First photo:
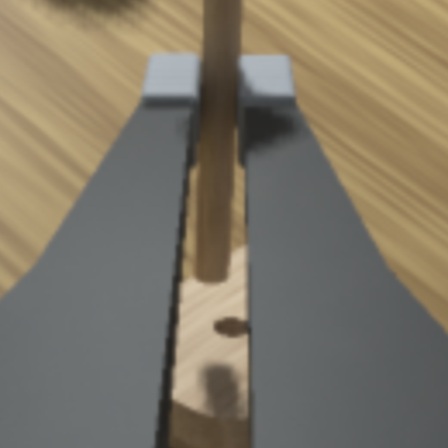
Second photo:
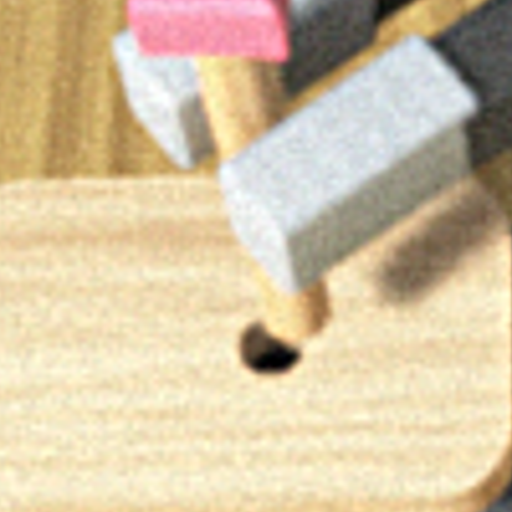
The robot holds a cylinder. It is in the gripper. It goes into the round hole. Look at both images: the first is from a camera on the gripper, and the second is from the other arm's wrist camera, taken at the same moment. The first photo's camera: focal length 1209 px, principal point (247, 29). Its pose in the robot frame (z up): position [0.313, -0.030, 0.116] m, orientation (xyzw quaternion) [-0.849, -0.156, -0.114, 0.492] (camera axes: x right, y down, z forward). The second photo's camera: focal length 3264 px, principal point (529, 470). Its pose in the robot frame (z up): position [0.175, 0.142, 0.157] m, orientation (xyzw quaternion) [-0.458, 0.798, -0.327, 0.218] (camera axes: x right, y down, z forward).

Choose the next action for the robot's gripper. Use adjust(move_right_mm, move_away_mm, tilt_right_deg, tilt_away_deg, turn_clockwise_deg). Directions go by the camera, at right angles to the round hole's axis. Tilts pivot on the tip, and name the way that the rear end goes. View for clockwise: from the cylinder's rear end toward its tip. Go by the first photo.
adjust(2.8, 1.4, 0, 0, 0)
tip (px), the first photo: (211, 275)
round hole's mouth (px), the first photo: (231, 327)
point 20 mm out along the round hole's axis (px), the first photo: (239, 180)
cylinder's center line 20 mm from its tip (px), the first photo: (218, 122)
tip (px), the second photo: (298, 311)
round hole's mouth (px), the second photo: (271, 346)
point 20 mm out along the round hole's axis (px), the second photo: (231, 202)
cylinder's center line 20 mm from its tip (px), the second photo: (260, 158)
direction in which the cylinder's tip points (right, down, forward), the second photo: [0.05, 0.41, 0.91]
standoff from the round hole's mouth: 7.9 mm
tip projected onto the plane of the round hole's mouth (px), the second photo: (311, 364)
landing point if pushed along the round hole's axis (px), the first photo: (208, 332)
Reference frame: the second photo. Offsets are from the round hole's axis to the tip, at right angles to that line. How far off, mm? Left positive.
-2.3 mm
